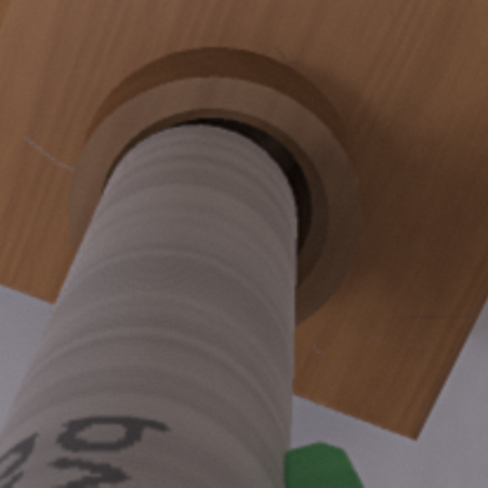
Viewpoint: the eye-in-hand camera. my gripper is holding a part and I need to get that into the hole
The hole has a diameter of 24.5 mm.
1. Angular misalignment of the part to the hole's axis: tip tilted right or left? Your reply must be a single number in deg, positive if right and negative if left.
2
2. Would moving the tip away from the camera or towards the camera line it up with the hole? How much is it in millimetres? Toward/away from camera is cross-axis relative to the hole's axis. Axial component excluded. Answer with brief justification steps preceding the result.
Tip at (198, 219), hole at (213, 215)
Gap along the axis ≈ 2.1 mm
Pushed straight in, it lands at (199, 211)
Its miss has a component of 2.4 px towards the camera
Scale that way ≈ 7.39 px/mm
Offset = 2.4 / 7.39 = 0.3 mm
So: 0.3 mm away
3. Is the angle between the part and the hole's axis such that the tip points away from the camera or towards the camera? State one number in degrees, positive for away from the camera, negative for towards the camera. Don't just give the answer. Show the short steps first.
If it were straight, the part would be seen about 27° from end-on
It's seen about 22° from end-on
Its tail end leans 27 - 22 = 5° towards the camera, so its tip points away from the camera
So: 5
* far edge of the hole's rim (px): (203, 303)
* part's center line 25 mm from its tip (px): (178, 310)
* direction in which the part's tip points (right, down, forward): [0.08, -0.16, 0.98]
